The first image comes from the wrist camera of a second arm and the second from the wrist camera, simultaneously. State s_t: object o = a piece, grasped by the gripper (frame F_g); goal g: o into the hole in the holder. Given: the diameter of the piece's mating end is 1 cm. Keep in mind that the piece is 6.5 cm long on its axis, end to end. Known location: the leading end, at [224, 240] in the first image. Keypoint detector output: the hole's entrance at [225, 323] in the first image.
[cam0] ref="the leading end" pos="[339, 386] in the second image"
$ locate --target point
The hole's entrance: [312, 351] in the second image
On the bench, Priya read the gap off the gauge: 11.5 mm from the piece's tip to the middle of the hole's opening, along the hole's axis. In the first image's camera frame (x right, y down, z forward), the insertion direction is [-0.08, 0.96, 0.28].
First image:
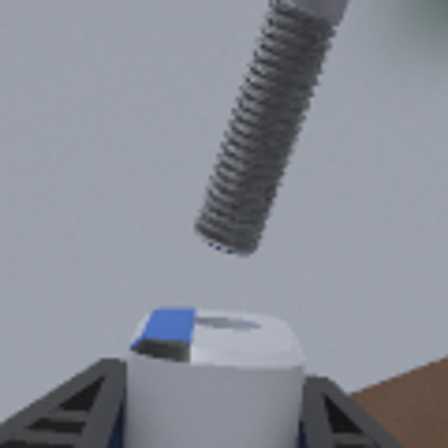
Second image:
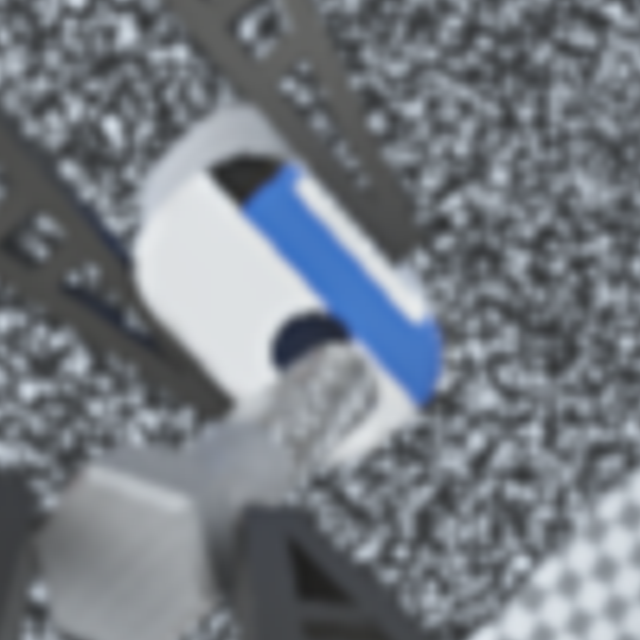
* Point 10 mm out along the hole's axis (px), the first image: [231, 253]
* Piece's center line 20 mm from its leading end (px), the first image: [272, 105]
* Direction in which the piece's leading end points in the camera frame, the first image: [-0.32, 0.80, 0.50]
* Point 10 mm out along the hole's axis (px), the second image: [317, 374]
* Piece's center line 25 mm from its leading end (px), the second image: [268, 444]
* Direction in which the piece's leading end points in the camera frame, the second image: [0.35, -0.37, 0.86]
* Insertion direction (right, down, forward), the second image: [0.00, -0.41, 0.91]
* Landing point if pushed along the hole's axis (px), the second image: [333, 359]
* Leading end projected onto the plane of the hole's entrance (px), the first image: [218, 320]

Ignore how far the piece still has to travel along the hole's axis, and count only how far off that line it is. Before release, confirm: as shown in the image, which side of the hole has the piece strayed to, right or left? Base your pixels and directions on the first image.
Left

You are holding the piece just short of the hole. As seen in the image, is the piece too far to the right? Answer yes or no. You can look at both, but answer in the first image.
No

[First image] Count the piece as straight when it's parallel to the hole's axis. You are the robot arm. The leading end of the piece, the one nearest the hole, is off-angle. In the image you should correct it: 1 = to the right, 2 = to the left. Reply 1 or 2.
1

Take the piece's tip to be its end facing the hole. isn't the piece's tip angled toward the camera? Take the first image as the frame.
no

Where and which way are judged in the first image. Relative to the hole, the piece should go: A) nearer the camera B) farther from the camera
A

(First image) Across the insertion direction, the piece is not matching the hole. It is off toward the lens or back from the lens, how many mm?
Back from the lens, 2.4 mm.

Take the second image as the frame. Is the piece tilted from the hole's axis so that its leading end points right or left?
Right

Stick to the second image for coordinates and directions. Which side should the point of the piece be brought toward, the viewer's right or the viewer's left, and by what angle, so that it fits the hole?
The viewer's left, 20°
